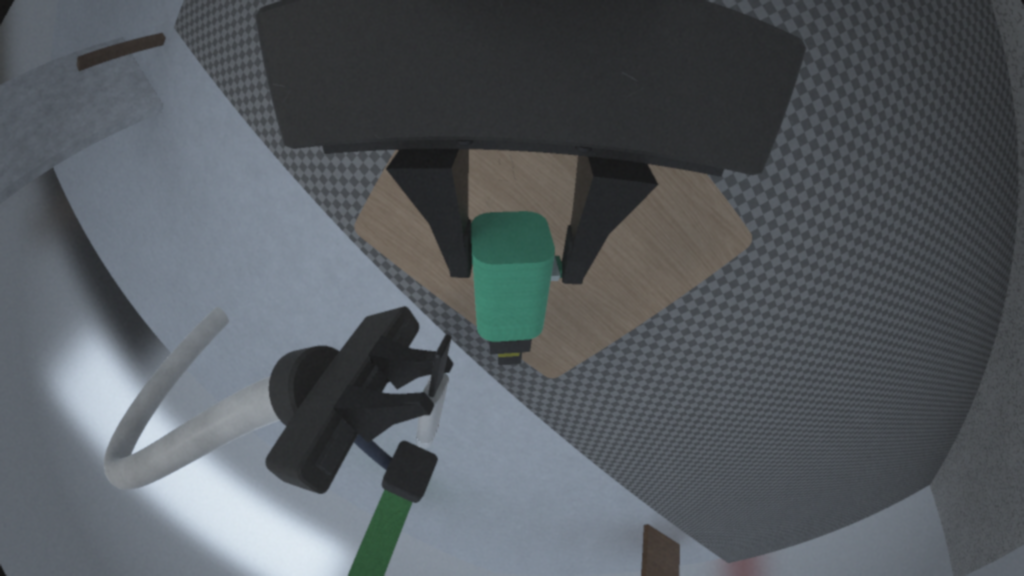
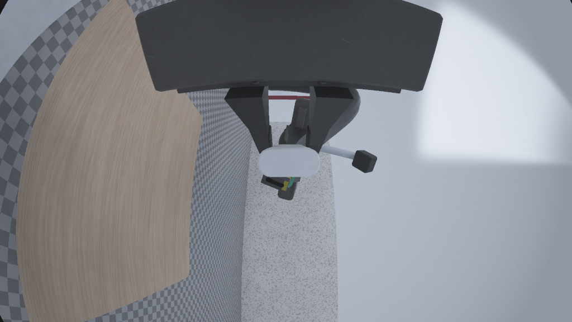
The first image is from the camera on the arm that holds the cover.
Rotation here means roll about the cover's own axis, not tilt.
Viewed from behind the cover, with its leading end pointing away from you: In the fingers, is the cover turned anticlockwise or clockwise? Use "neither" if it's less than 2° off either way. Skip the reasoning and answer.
anticlockwise
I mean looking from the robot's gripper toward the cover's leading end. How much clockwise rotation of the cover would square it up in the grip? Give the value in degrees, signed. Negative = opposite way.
8
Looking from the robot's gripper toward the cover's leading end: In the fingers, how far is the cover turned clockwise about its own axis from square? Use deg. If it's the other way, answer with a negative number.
-8
